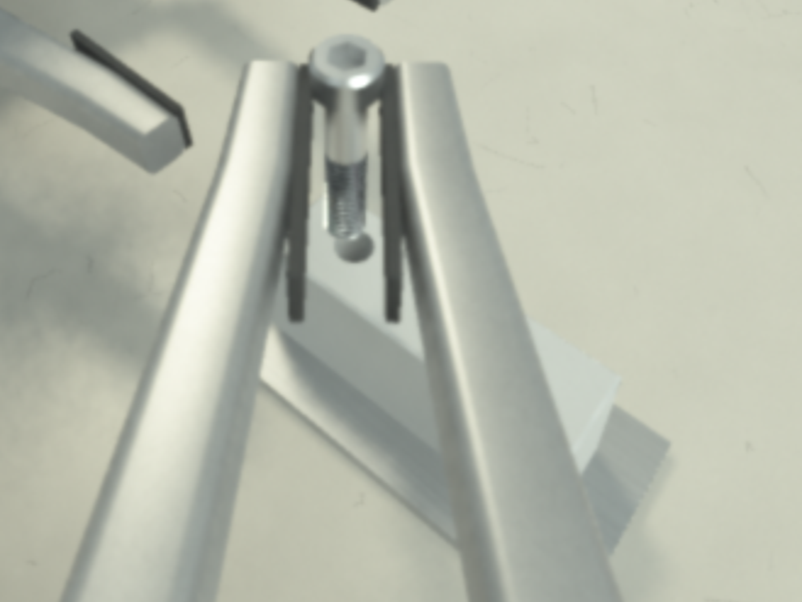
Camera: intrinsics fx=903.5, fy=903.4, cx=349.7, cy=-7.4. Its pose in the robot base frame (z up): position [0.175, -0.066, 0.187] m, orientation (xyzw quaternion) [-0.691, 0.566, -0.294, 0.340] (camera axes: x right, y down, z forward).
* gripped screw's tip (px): [345, 224]
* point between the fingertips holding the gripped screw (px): [346, 86]
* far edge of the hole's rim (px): [354, 229]
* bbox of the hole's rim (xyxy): [333, 229, 374, 263]
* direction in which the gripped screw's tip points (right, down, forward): [-0.01, 0.78, 0.63]
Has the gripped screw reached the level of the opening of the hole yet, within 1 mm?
no
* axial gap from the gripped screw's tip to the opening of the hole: 17.7 mm
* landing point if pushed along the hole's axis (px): [343, 280]
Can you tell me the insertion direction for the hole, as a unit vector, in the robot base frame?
[0.00, 0.00, -1.00]
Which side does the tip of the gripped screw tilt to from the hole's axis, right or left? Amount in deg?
right, 1 deg
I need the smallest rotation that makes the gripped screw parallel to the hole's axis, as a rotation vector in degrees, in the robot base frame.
[0, 2, 0]
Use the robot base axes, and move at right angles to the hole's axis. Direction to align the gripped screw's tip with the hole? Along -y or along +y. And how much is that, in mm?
-y, 0.5 mm
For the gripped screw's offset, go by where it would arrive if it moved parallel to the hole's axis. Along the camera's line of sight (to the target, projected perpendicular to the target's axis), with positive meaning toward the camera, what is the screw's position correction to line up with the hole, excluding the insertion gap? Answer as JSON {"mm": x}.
{"mm": -8.7}
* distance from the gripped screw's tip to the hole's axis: 8.9 mm
